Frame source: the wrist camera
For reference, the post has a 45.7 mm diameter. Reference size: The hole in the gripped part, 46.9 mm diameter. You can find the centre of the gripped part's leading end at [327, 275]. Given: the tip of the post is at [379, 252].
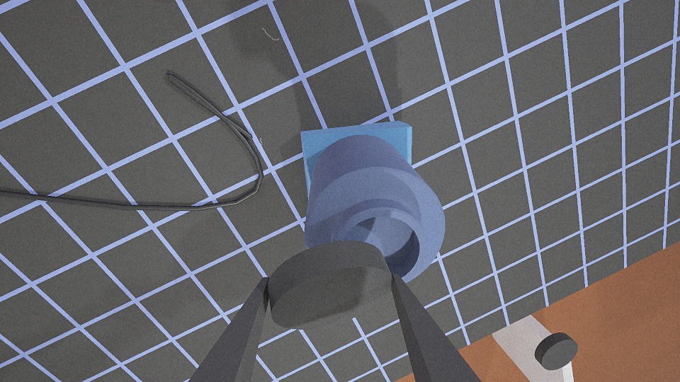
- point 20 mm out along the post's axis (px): [387, 279]
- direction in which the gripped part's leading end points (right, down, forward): [-0.26, -0.71, 0.66]
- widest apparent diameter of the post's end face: 94 px
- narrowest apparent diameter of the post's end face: 79 px
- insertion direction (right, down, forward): [-0.02, -0.37, 0.93]
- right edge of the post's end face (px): [426, 245]
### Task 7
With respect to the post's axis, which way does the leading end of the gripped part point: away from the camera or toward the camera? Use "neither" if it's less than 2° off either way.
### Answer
toward
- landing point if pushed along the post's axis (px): [327, 256]
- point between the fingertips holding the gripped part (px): [330, 281]
